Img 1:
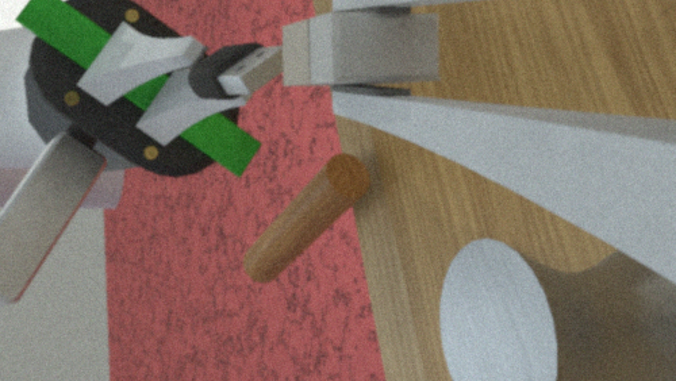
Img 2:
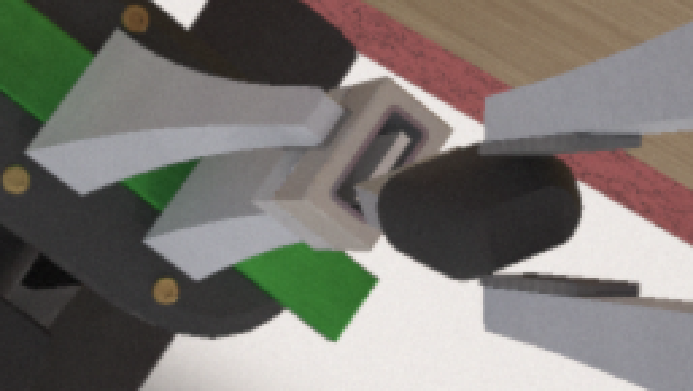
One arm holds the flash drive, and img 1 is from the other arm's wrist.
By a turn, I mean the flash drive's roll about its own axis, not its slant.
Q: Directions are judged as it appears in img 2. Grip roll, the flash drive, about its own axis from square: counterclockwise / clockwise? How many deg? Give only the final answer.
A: 21° counterclockwise

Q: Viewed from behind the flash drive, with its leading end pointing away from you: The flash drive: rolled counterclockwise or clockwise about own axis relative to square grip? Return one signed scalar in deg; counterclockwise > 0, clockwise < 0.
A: +21

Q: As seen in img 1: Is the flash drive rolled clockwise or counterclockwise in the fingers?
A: clockwise
